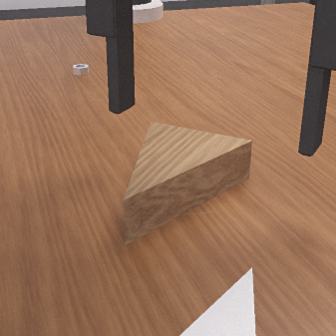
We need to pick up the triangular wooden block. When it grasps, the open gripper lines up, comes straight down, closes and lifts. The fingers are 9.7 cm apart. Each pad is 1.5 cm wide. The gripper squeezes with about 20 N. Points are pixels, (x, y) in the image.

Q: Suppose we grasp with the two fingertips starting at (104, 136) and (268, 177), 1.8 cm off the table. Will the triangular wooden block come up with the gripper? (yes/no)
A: yes
